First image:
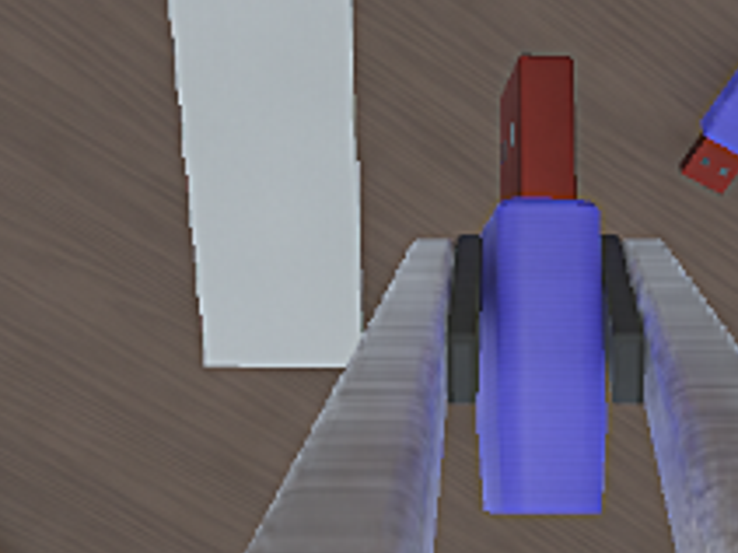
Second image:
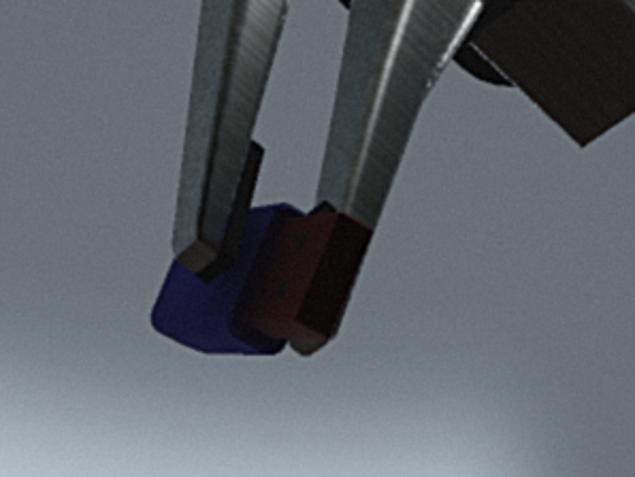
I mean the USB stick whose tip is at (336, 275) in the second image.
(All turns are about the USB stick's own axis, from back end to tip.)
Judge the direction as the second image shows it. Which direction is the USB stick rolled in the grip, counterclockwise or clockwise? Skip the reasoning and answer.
counterclockwise

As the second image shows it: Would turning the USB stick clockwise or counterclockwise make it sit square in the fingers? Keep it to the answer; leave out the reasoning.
clockwise

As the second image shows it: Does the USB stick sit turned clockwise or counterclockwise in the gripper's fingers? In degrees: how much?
counterclockwise, 8.0 degrees

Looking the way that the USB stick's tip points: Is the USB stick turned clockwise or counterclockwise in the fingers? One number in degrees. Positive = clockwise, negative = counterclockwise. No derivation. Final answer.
8.0
